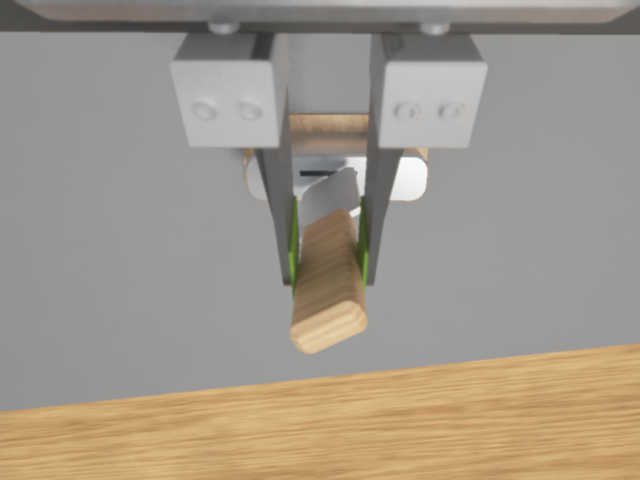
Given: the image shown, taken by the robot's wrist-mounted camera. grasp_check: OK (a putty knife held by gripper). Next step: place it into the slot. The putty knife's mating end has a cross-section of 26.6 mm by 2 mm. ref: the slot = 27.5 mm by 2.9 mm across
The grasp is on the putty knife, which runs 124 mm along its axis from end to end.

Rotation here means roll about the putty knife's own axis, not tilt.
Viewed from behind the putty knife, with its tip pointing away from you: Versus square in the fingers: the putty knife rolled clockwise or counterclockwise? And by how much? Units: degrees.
29 degrees counterclockwise
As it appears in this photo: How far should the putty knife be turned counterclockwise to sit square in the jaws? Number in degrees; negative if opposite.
-29
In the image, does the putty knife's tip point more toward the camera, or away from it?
Away
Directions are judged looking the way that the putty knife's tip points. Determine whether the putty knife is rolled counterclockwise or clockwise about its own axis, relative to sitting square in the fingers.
Counterclockwise
